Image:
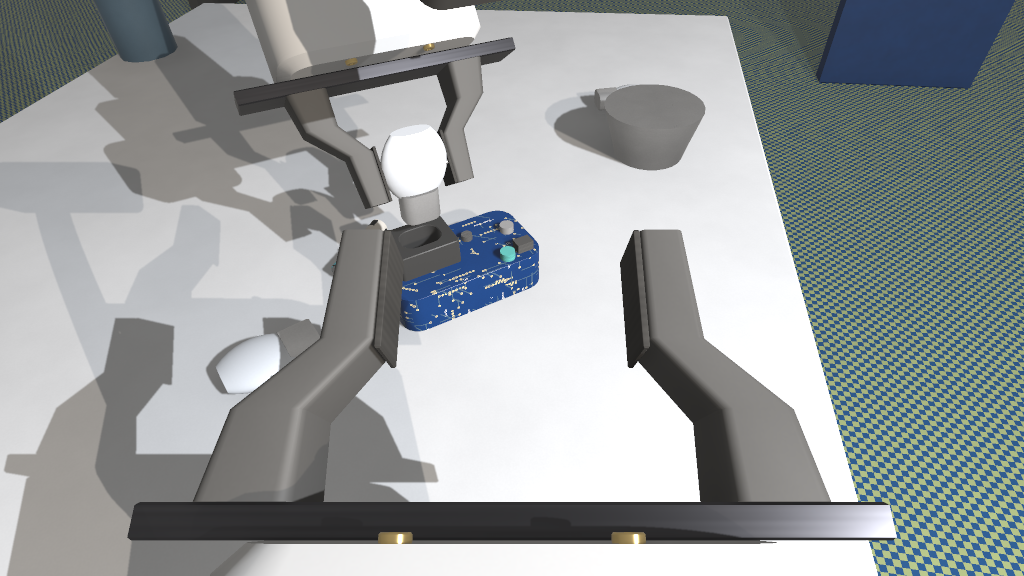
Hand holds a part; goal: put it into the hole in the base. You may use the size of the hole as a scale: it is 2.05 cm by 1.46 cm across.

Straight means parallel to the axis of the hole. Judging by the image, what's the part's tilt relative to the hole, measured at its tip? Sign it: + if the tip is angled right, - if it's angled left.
-2°
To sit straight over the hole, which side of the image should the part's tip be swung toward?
Right
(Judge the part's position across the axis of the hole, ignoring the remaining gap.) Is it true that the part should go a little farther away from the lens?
No
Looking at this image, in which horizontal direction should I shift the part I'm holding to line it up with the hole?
To the left.
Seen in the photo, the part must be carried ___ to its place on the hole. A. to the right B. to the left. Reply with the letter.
B
